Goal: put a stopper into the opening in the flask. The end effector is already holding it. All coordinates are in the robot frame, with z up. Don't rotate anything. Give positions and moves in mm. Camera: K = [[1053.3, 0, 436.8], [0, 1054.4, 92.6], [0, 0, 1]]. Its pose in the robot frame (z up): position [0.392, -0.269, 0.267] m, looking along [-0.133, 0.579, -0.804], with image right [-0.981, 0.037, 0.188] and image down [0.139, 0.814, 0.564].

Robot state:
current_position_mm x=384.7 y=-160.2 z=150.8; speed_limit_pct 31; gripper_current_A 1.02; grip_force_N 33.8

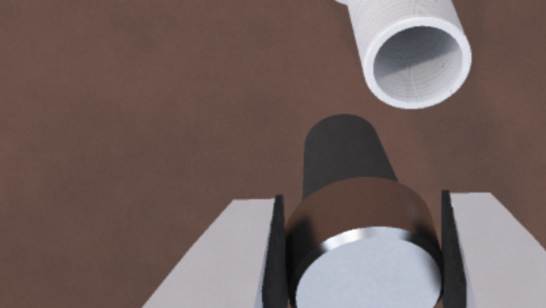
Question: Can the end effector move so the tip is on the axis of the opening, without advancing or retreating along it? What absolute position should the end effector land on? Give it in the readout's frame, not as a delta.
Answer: x=367.9 y=-160.9 z=150.8
